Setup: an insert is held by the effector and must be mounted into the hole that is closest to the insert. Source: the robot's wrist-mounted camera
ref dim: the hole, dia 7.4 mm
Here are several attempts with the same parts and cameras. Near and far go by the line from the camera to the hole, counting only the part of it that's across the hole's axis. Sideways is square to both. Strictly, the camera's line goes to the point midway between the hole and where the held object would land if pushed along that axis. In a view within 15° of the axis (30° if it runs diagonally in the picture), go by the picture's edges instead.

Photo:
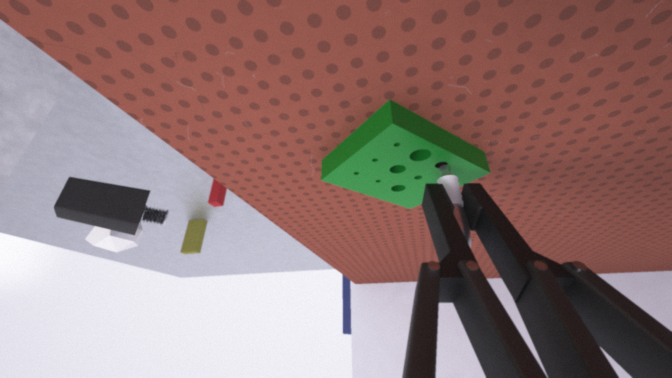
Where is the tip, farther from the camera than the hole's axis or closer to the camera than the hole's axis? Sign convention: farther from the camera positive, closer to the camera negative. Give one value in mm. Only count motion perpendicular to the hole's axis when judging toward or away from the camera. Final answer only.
3.5
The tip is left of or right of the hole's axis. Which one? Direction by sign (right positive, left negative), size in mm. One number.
1.8
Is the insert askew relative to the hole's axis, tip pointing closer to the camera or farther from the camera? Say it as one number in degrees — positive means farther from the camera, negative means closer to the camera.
0.0

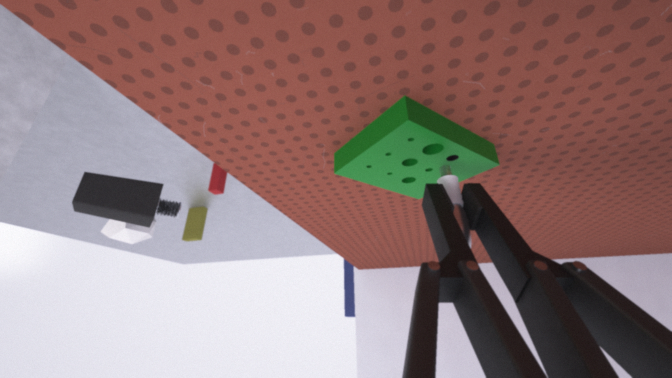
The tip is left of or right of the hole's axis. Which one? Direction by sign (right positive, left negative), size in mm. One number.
-5.5
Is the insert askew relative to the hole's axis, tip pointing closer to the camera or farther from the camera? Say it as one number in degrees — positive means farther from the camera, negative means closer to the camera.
2.9

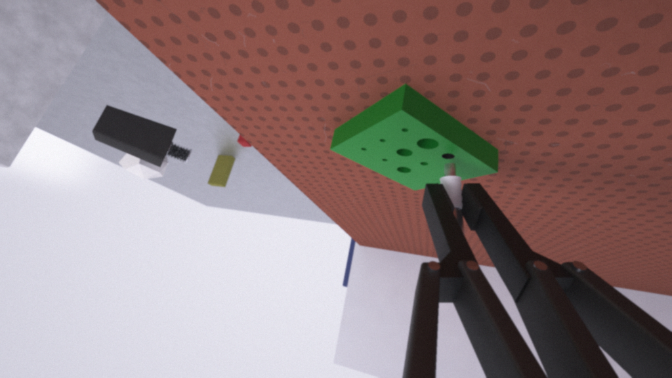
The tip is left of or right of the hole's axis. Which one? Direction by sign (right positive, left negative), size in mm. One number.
1.5
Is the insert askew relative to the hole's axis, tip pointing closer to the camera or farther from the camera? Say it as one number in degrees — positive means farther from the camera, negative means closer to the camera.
-7.0

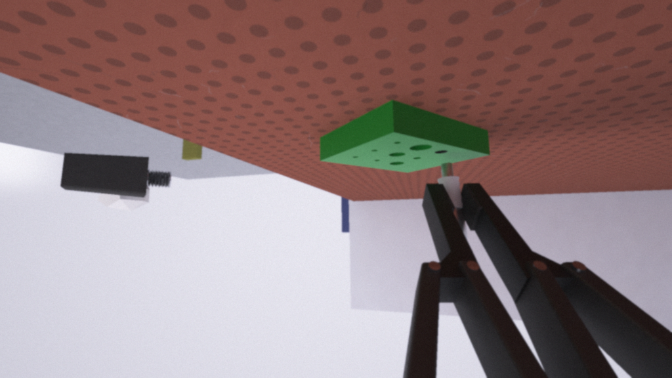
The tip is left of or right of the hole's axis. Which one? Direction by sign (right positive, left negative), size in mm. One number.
2.5
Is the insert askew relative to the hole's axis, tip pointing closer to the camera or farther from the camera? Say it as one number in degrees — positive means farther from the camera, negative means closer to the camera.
3.4

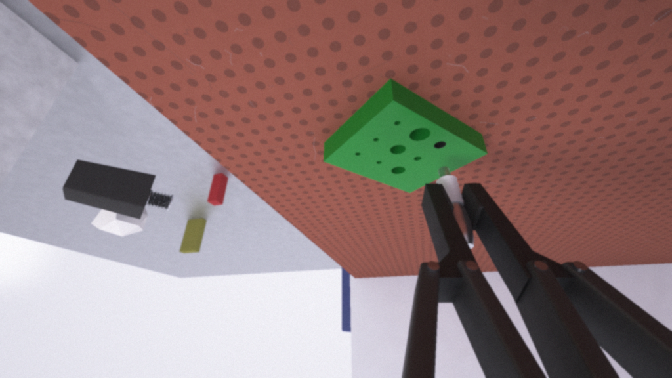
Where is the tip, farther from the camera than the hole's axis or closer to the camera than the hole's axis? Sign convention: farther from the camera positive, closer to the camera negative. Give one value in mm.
5.7
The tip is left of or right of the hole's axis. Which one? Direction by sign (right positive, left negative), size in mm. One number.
-0.9
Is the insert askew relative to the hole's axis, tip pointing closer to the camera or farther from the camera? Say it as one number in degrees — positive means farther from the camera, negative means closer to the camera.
6.3

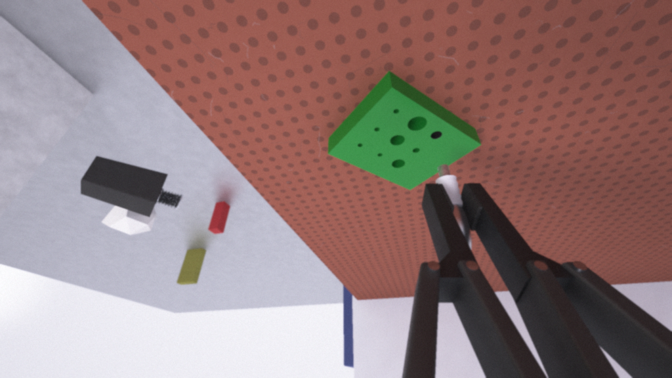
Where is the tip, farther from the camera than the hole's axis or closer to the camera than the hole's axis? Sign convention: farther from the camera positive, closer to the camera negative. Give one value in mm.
-3.1
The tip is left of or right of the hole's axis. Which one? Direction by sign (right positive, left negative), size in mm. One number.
-1.0
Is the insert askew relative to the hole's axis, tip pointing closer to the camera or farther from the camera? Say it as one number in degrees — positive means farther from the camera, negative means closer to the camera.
-9.1

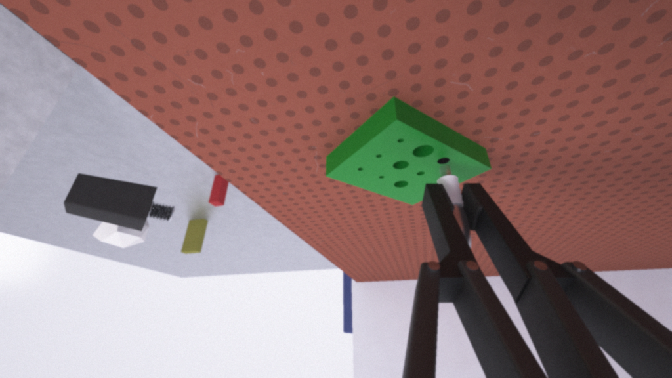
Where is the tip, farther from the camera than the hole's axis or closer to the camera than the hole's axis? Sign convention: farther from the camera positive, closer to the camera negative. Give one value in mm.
0.0
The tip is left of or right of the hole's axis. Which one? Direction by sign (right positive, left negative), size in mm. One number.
0.0
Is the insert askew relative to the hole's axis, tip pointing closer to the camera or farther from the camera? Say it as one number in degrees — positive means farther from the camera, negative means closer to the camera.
0.0

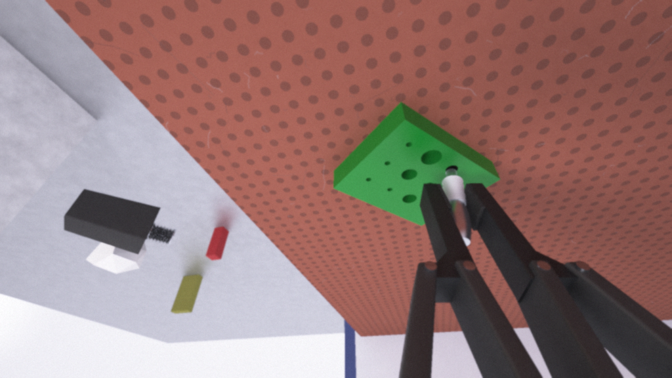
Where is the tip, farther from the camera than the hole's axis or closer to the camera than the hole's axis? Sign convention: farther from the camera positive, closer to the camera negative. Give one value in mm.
1.6
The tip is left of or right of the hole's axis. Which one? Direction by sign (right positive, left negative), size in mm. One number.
-0.9
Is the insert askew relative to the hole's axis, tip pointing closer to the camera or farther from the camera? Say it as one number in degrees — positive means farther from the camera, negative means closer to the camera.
6.9
